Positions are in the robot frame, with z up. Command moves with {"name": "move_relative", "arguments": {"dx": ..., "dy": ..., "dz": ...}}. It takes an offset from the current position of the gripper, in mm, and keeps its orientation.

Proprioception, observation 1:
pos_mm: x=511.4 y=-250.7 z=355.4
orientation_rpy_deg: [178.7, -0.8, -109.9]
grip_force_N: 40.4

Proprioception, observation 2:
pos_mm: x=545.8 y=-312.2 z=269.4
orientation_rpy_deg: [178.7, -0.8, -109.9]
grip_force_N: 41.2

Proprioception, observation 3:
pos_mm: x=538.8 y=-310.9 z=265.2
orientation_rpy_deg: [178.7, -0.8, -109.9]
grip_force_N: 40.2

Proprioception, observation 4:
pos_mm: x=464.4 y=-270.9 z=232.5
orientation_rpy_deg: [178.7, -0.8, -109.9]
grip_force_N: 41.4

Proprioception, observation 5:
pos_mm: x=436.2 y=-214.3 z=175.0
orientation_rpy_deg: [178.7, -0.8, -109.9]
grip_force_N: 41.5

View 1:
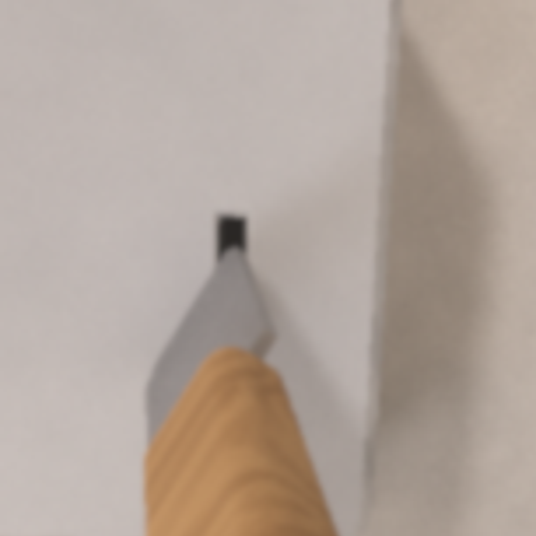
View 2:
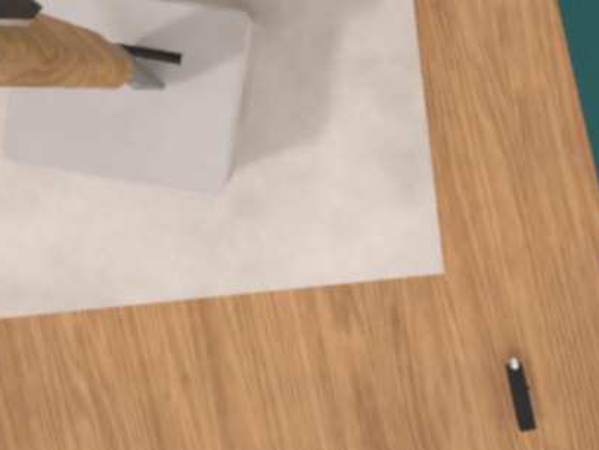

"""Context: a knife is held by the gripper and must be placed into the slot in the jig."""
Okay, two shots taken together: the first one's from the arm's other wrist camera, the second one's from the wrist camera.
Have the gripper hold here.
{"name": "move_relative", "arguments": {"dx": 0.0, "dy": 0.0, "dz": 0.0}}
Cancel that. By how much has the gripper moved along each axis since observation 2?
x=-109.6 y=97.9 z=-94.4
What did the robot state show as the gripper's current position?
x=436.2 y=-214.3 z=175.0
